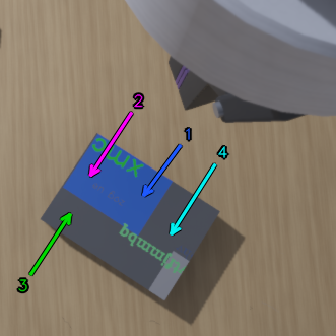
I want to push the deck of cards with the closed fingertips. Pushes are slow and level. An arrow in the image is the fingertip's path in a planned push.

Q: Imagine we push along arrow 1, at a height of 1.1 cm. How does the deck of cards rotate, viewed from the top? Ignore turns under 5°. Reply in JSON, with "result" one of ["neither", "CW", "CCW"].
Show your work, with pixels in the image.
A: The push goes from [180, 145] to [144, 194].
In the image, it goes mostly down.
The center of mass is at [129, 216].
The push's line passes through the center of mass.
Pushing down, through the center of mass, slides it with almost no turn.
Answer: {"result": "neither"}
